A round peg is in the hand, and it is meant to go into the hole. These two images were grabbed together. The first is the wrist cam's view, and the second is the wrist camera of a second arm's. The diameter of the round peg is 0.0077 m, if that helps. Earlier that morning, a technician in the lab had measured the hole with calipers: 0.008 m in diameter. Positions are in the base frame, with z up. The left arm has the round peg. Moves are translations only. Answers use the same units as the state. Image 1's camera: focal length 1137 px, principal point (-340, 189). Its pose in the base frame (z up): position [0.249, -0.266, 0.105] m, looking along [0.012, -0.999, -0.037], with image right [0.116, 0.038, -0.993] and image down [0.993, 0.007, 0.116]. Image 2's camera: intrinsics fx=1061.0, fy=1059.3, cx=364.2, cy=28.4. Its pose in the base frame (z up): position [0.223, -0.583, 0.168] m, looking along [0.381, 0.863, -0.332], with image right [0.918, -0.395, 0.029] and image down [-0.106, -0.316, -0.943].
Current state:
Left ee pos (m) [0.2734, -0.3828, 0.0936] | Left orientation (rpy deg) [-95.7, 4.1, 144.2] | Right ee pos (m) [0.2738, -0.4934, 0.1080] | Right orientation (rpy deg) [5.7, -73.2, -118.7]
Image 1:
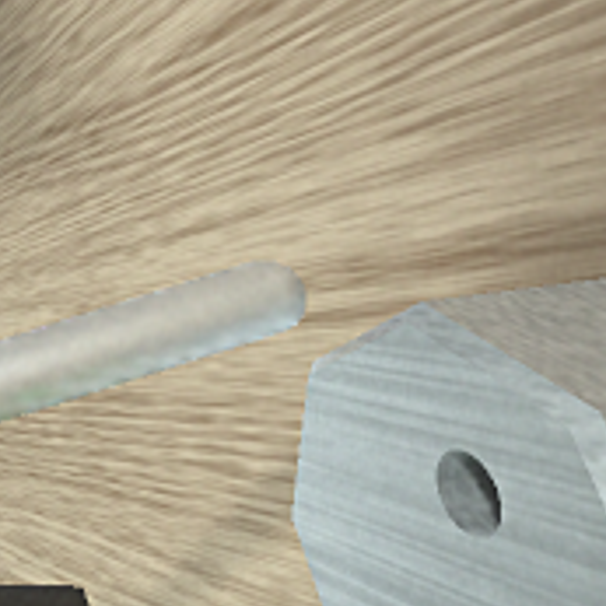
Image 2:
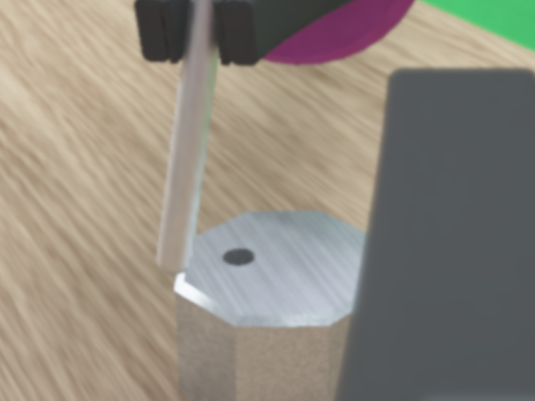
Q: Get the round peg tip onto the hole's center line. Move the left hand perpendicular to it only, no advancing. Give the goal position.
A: [0.2924, -0.3709, 0.0936]
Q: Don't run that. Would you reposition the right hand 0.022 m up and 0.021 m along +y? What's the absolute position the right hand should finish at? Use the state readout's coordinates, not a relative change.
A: [0.2738, -0.4724, 0.1300]
